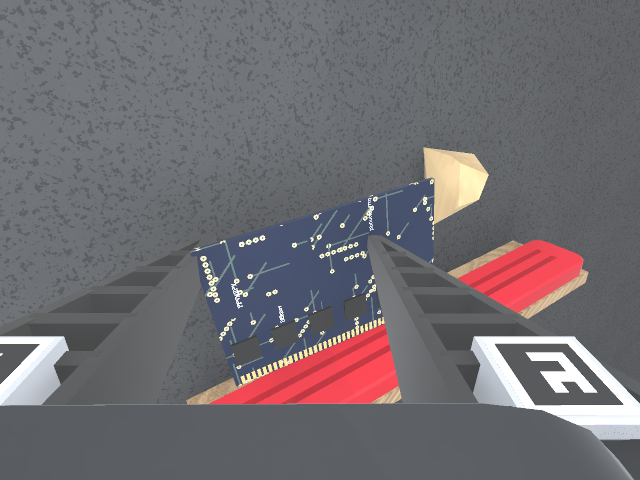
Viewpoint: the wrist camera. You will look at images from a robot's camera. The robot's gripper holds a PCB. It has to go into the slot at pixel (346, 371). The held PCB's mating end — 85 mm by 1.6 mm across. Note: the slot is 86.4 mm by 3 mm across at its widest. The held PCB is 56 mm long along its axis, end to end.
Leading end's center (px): (342, 340)
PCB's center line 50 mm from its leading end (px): (326, 226)
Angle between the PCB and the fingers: 87 degrees
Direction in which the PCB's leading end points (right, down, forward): [0.13, 0.87, 0.47]
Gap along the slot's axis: 12.5 mm
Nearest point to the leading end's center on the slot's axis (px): (344, 348)
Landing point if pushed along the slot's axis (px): (344, 363)
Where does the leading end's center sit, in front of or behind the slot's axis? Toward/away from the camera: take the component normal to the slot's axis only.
Behind
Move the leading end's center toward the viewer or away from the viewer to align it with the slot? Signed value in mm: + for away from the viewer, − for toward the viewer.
-4.2
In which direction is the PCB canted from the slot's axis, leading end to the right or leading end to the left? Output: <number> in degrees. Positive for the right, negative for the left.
1
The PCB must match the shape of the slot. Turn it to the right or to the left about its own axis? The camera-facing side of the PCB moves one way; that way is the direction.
Right
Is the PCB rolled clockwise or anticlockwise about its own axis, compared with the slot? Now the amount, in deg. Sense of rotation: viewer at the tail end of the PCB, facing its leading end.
Clockwise, 6 degrees
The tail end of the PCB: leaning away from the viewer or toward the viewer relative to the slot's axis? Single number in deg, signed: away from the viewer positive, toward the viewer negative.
1
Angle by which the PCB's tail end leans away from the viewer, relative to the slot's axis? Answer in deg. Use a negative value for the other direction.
1
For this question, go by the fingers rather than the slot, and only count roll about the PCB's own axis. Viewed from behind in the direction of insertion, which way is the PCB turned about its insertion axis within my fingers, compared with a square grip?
Anticlockwise
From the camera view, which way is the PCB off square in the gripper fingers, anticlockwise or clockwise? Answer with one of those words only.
anticlockwise
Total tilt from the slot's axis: 2 degrees
